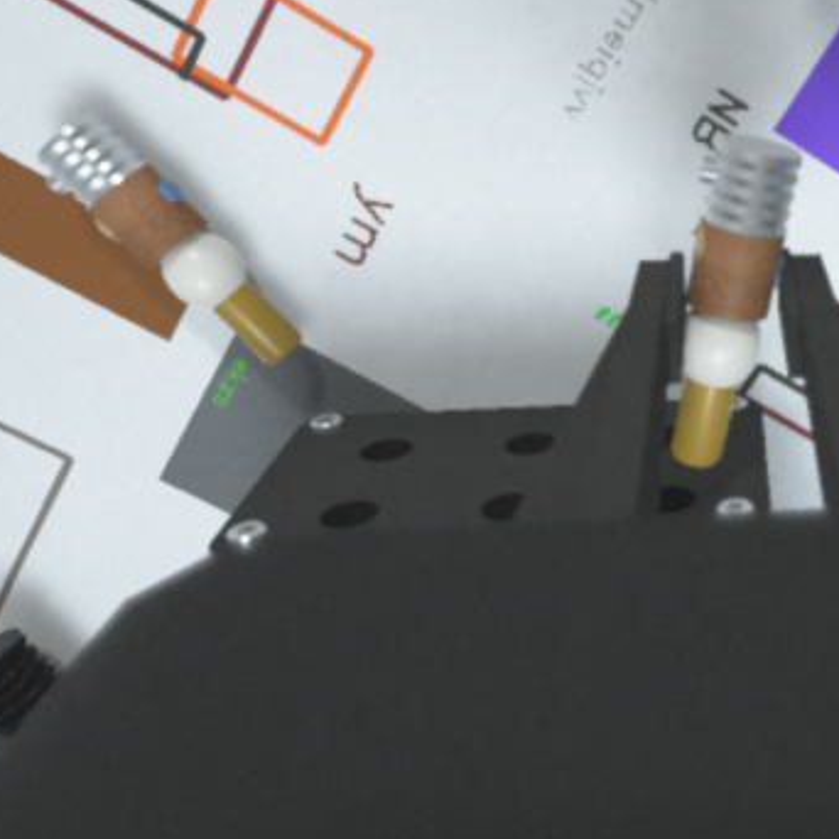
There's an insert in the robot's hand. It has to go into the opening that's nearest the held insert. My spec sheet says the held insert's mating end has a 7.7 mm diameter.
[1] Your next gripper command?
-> Tilt the insert's rear end 14° to the left, pivoting on its tip. Move the insert 4.5 mm to the left and 1.8 mm further from the camera. Then push it straight in.
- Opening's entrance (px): [668, 499]
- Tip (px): [695, 456]
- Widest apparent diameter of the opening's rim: 57 px
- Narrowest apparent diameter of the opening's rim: 27 px
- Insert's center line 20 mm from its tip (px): [720, 335]
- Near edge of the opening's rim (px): [668, 513]
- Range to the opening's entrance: 18.4 cm
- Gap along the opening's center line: 8.0 mm
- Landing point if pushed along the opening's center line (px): [697, 502]
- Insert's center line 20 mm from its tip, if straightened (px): [687, 332]
